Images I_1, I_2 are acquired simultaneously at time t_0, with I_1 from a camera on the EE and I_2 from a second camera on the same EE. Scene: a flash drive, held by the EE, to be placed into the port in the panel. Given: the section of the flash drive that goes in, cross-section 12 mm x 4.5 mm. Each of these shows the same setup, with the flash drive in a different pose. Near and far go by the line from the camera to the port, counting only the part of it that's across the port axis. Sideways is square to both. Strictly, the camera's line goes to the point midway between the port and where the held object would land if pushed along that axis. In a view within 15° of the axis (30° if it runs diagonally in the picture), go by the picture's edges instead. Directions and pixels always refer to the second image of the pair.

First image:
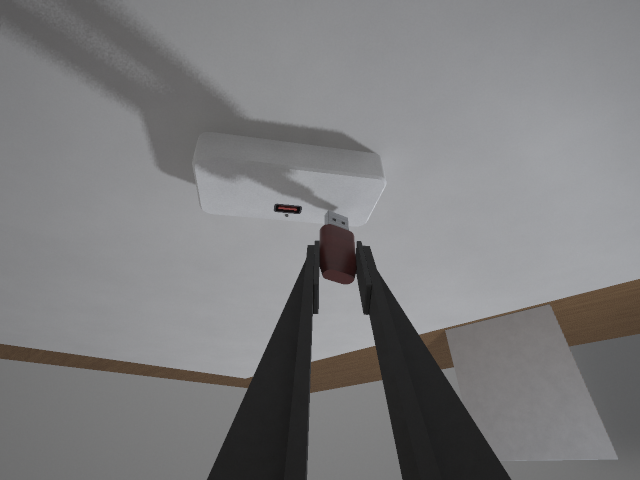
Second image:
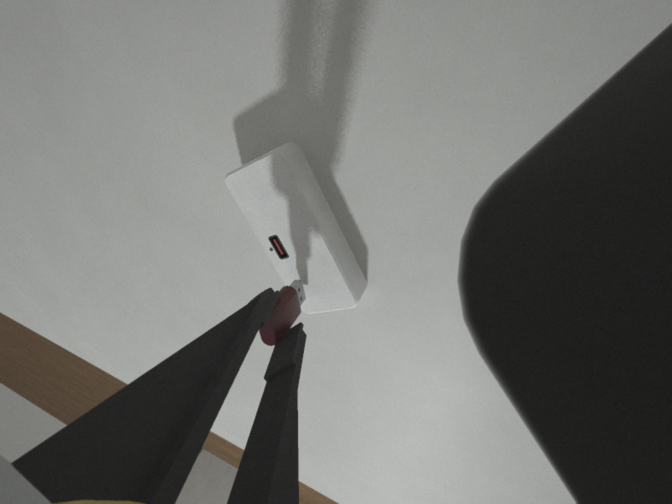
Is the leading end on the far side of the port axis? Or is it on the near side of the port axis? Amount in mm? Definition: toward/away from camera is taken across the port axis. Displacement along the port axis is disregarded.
Far side, 8.9 mm
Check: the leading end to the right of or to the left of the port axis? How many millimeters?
Right, 23.9 mm
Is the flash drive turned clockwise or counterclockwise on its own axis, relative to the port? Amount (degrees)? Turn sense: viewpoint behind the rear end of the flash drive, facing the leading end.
Clockwise, 16°
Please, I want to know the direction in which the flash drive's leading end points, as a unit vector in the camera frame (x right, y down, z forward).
[0.30, -0.41, 0.86]

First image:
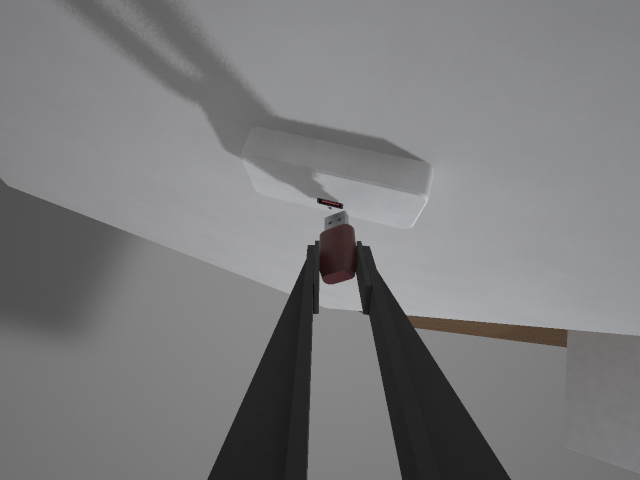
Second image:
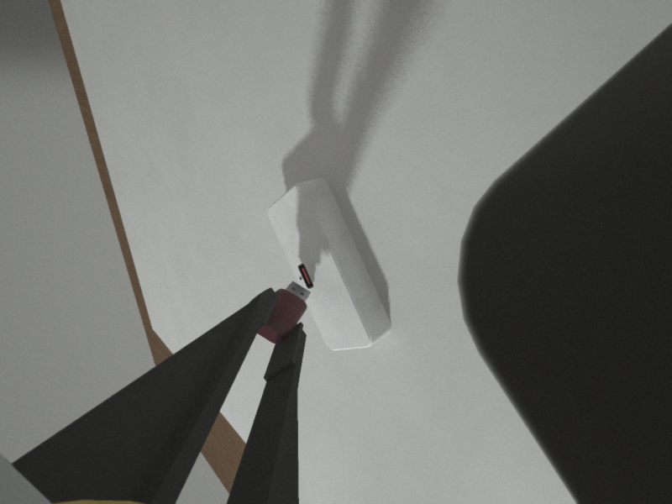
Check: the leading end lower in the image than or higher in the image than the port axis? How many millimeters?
Lower, 5.2 mm
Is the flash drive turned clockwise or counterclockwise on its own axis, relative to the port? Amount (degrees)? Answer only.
Counterclockwise, 29°
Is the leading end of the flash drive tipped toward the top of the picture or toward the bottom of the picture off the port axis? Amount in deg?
Up, 16°
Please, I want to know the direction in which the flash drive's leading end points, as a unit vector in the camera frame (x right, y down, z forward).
[0.30, -0.41, 0.86]

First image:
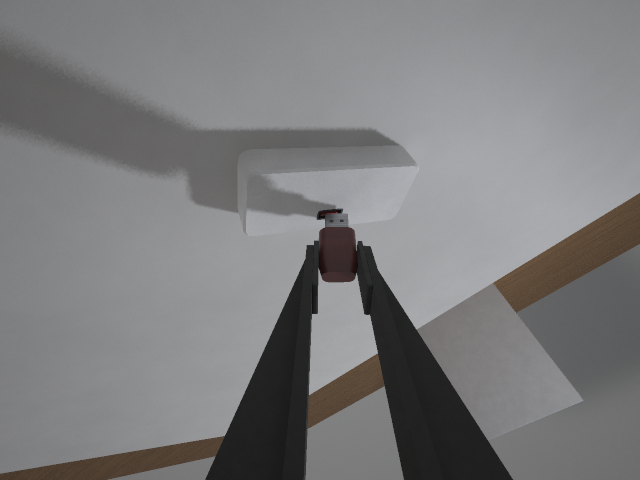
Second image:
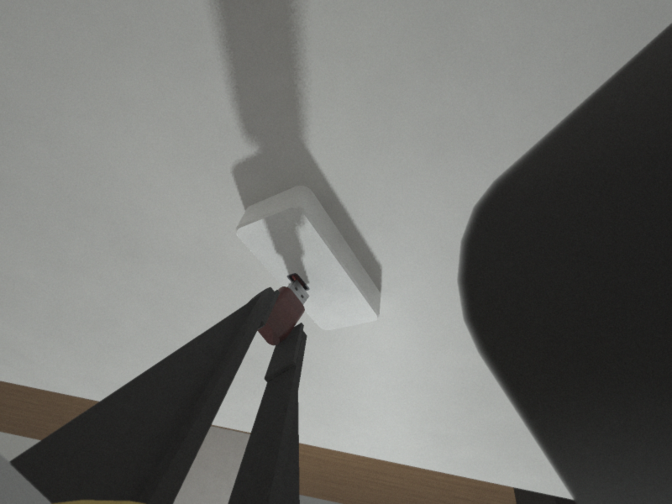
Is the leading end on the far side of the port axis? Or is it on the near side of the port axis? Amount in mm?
Far side, 2.1 mm
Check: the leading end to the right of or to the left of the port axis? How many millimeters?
Right, 2.0 mm
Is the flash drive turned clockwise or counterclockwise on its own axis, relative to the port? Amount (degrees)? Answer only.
Counterclockwise, 12°
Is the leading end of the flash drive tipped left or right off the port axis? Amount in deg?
Right, 14°
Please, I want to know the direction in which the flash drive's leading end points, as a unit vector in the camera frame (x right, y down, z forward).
[0.30, -0.41, 0.86]

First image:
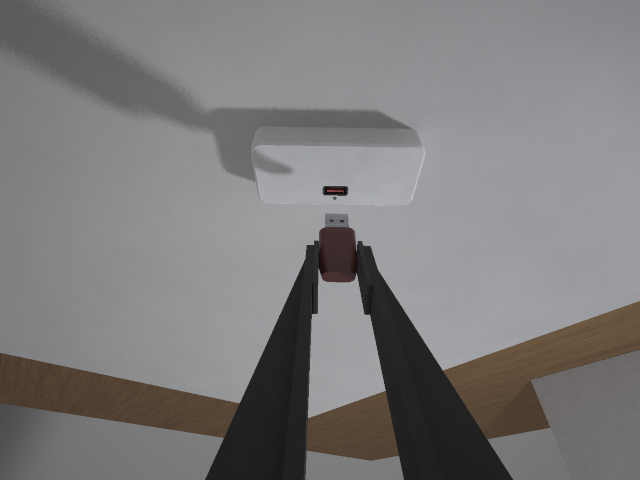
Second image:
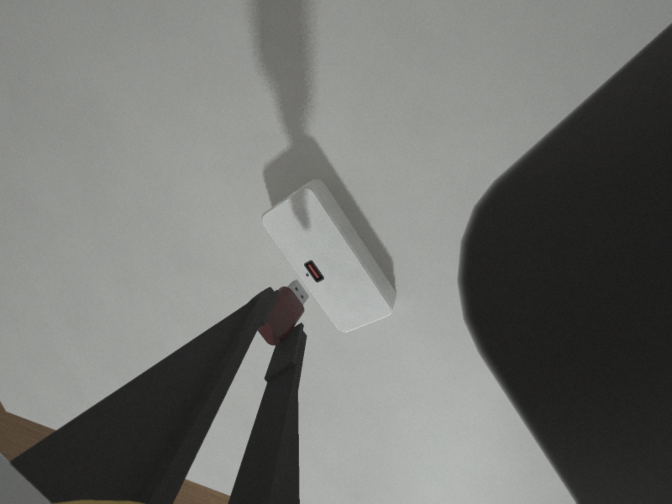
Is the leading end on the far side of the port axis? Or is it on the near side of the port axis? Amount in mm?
0.0 mm
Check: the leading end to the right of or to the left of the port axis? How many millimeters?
0.0 mm
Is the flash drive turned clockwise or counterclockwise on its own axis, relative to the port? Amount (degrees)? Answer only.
0°
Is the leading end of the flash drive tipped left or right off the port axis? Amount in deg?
0°
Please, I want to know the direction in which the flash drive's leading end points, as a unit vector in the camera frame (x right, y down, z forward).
[0.30, -0.41, 0.86]
